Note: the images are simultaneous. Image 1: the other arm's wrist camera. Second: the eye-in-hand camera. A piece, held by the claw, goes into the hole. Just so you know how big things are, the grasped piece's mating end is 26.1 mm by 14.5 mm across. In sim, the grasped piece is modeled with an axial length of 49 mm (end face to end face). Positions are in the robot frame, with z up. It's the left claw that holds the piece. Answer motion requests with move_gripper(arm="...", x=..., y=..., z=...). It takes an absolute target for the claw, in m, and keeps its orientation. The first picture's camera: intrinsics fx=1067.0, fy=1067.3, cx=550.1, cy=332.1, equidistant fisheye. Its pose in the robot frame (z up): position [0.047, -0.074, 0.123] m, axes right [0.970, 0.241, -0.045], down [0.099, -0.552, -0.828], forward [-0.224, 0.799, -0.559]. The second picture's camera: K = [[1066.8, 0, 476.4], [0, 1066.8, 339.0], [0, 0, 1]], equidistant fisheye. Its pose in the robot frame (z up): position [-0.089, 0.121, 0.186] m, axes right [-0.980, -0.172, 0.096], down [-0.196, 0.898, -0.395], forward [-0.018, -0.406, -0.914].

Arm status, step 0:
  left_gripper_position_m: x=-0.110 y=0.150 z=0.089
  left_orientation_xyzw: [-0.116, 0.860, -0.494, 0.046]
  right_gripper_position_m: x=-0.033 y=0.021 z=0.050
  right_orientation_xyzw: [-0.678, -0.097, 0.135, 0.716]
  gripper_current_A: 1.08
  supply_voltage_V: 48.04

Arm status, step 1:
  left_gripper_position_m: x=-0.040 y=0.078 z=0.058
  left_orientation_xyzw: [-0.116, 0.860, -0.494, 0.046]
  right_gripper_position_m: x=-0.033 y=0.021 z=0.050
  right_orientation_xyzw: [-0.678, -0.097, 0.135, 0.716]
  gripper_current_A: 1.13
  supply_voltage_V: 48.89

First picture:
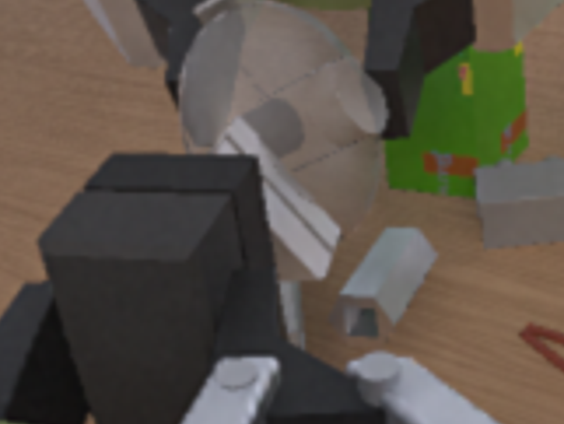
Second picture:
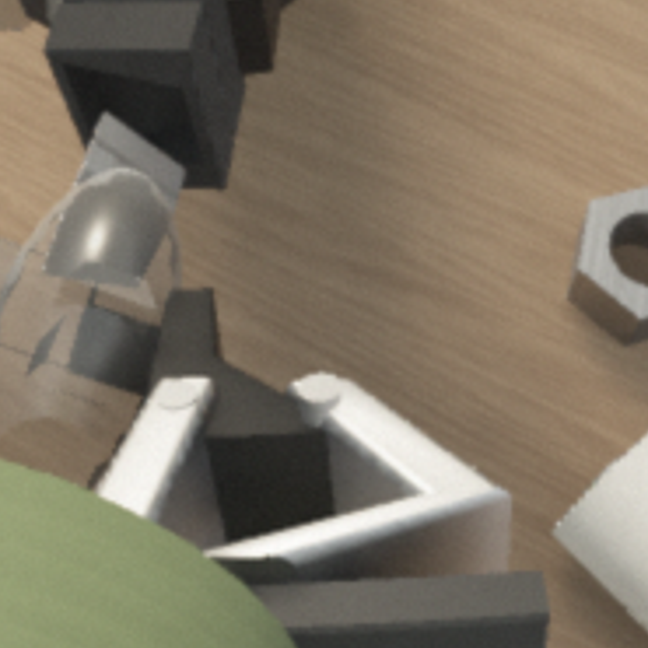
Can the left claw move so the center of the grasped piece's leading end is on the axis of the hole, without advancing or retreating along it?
move_gripper(arm="left", x=-0.041, y=0.078, z=0.061)
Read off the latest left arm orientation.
[-0.116, 0.860, -0.494, 0.046]
